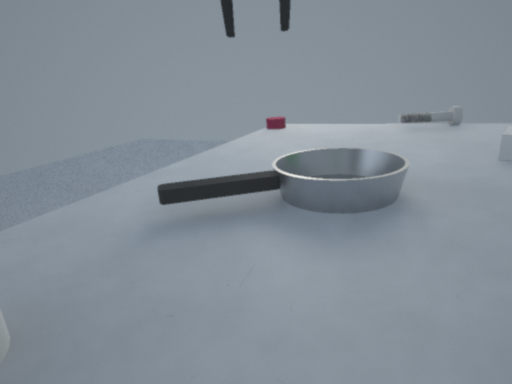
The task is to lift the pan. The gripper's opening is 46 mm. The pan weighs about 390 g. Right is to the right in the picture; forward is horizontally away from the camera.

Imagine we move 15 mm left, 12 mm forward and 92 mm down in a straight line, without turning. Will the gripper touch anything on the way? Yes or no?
No
